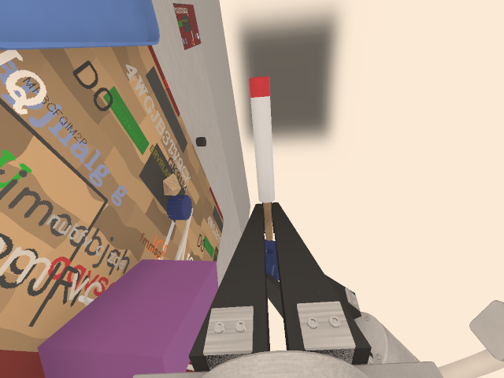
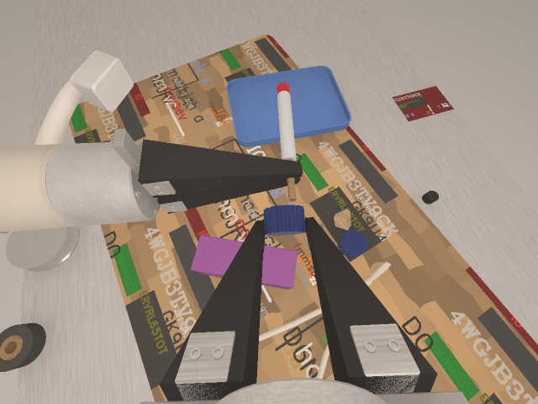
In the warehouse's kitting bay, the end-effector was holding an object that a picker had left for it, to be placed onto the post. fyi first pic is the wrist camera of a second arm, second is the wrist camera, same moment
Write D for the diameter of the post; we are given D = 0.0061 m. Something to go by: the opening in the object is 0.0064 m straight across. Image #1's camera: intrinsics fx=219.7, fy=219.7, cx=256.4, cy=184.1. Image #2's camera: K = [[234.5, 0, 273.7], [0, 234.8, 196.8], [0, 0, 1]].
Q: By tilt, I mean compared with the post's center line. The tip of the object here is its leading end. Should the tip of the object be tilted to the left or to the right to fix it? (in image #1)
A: The tip should be tilted to the left.

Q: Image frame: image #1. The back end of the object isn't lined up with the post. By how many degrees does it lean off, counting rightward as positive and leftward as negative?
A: -9°

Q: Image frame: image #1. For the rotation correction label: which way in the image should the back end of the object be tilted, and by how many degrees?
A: Right, 9°

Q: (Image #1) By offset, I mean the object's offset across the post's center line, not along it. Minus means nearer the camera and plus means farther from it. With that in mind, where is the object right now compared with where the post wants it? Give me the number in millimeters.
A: -7.6 mm

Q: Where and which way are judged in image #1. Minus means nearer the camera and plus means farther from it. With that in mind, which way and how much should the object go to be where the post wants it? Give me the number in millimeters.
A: +7.6 mm

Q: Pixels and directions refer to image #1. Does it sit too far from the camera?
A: No.
